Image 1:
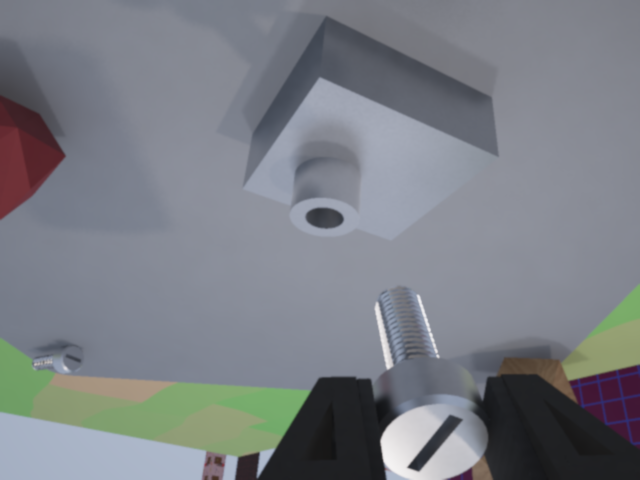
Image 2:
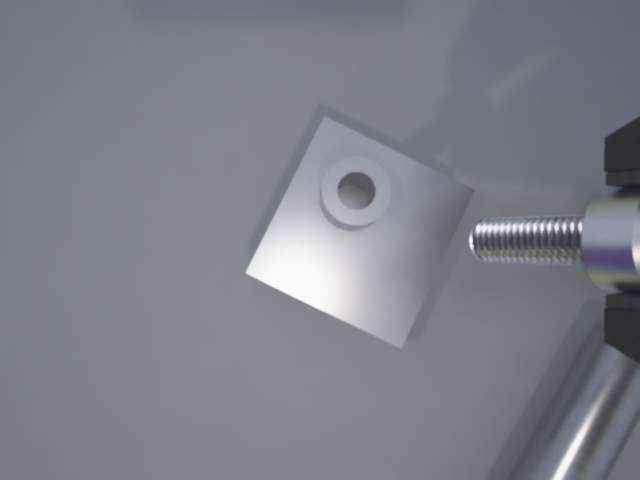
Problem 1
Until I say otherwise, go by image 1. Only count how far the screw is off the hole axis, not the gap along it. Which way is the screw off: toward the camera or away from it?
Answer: Toward the camera, 18.8 mm.
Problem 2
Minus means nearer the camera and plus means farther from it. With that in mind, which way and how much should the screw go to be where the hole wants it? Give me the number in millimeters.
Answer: +18.8 mm
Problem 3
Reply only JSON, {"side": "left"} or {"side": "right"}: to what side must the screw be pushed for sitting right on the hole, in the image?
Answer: {"side": "left"}
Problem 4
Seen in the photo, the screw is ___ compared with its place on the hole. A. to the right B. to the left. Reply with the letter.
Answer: A
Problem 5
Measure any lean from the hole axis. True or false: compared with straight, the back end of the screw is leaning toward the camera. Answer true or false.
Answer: true
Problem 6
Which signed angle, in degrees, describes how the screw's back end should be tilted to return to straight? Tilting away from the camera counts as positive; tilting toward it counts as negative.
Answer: +31°
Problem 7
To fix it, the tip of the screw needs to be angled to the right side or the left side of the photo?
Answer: It needs to be angled to the right side.
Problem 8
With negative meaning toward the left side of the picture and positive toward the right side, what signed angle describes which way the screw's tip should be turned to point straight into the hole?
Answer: +6°
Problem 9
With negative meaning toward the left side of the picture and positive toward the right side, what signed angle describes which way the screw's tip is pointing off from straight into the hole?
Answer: -6°
